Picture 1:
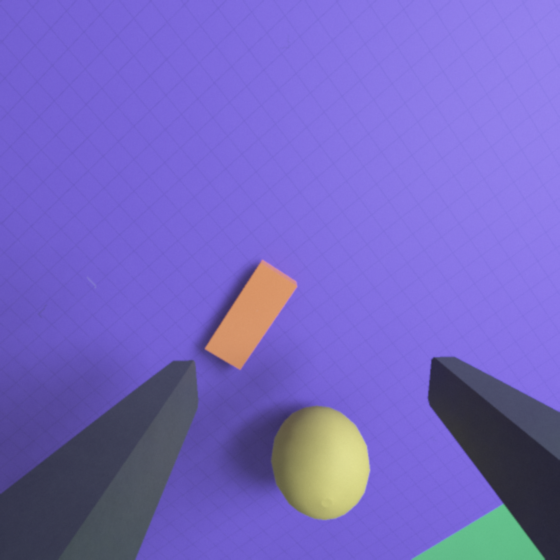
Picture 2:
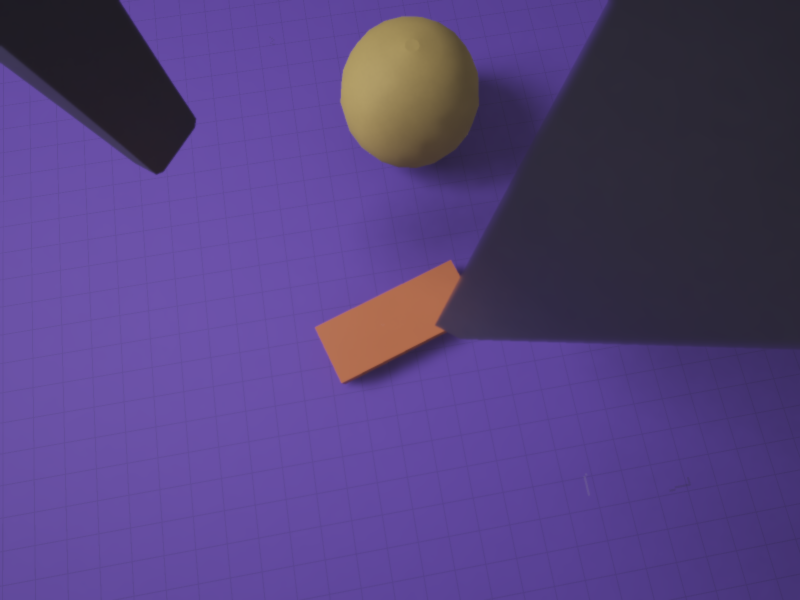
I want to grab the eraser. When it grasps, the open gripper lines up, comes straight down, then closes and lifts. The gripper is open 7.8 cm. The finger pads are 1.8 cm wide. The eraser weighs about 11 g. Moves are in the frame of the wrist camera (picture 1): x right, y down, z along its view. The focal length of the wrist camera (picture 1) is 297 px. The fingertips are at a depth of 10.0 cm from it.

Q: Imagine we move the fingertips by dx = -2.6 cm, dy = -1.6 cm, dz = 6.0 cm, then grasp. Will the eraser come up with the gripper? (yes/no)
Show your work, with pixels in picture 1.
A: Open fingertips: (178, 315) and (323, 312)
Their height above the table: 0.5 cm
Way in: clear.
The fingers overlap it by 0.7 cm from their tips.
Width at the pads: 3.7 cm
Once gripped, the pads press on it head-on.
Weight: about 11 g
Center of mass: (251, 314), 0.0 cm horizontally from the middle of where it's gripped
The pads can hold that.
Answer: yes

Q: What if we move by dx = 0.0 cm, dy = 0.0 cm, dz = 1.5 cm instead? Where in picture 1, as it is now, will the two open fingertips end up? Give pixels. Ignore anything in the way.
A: (207, 369) and (409, 366)

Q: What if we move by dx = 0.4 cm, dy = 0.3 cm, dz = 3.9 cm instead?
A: (228, 360) and (395, 358)

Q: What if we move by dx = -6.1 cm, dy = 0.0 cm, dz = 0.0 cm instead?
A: (16, 382) and (248, 379)

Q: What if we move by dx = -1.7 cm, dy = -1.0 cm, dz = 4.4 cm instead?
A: (188, 330) and (349, 328)

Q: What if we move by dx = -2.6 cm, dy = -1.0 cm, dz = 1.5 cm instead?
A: (140, 343) and (341, 340)

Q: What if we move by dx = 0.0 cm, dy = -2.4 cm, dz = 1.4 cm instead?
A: (207, 307) and (411, 304)

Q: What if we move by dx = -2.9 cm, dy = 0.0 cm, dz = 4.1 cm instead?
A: (160, 352) and (325, 350)
